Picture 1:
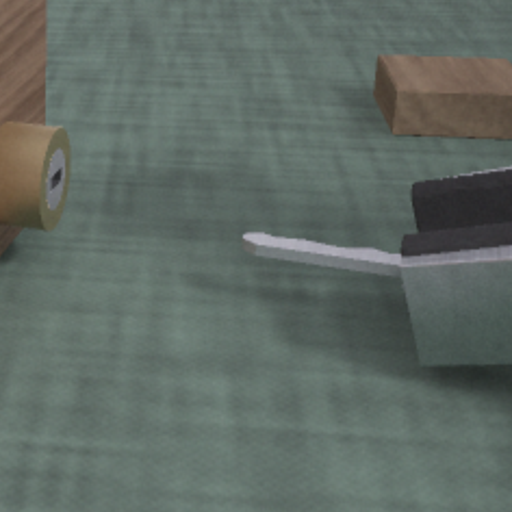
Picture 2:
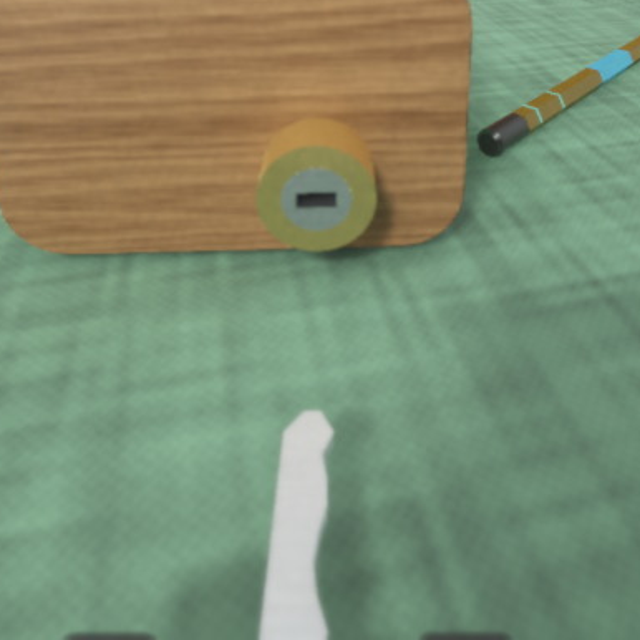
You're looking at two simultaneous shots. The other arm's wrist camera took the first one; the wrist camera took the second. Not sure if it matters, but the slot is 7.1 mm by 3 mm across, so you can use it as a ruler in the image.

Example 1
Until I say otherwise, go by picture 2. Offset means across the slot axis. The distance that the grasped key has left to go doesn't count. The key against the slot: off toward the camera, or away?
away
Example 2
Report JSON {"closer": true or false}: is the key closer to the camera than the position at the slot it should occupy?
{"closer": false}
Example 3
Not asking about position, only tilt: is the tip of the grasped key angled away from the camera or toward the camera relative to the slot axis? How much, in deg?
0 degrees
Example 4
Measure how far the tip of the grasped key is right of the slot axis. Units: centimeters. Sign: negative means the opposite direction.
0.1
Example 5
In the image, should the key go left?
Yes
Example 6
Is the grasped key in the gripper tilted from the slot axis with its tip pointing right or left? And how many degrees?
Right, 1 degree
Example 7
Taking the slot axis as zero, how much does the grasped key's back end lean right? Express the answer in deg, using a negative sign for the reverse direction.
-1
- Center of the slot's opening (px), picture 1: [55, 179]
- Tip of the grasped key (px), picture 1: [242, 241]
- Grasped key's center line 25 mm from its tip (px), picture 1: [378, 261]
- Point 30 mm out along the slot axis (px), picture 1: [205, 198]
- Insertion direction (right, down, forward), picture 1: [-0.94, -0.11, 0.34]
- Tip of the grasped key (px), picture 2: [312, 417]
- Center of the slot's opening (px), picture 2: [316, 199]
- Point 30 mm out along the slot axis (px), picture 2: [309, 321]
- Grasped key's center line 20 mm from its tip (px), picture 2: [299, 594]
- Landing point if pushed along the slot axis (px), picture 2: [319, 239]
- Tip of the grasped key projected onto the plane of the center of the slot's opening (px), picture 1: [55, 215]
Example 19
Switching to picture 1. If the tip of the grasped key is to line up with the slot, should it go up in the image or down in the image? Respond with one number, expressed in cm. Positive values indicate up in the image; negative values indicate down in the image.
0.7
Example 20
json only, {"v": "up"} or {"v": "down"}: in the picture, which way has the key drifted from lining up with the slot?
{"v": "down"}
